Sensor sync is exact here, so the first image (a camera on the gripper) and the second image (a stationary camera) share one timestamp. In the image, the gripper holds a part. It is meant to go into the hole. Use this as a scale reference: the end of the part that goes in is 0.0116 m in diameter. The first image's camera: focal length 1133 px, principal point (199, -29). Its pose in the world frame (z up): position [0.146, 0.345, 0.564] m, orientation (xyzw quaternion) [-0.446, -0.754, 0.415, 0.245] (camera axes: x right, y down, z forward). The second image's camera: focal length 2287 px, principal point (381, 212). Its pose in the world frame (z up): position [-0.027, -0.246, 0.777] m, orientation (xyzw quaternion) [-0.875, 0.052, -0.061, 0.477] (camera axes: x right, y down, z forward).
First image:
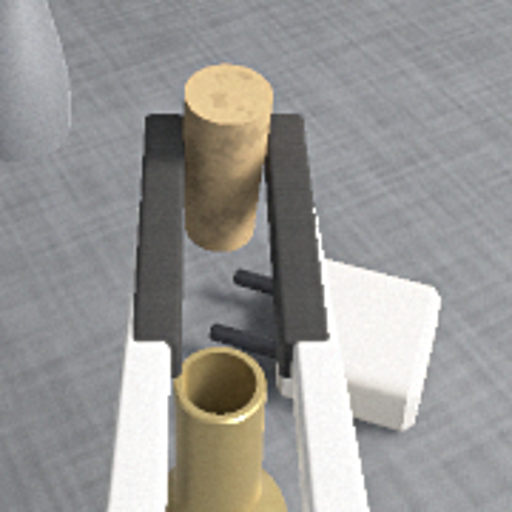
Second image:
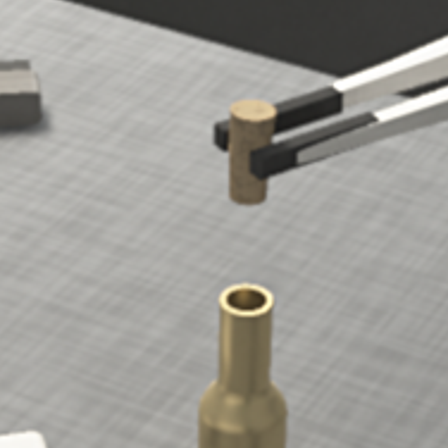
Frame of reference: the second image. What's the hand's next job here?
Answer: Swing the part's back end 4 degrees toward the viewer, pivoting on its tip. Move the part 0.6 mm to the right and 1.0 mm away from the viewer. Then guide it straight in.
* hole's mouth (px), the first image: (219, 382)
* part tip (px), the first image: (219, 225)
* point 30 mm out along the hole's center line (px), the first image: (221, 255)
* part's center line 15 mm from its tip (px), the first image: (224, 154)
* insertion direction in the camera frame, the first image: [0.00, 0.84, 0.54]
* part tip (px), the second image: (247, 196)
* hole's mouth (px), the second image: (246, 299)
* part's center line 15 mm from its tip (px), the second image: (250, 148)
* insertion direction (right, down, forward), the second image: [-0.06, 0.84, 0.54]
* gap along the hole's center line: 35.5 mm
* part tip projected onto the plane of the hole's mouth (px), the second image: (244, 301)
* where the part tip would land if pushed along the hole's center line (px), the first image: (217, 377)
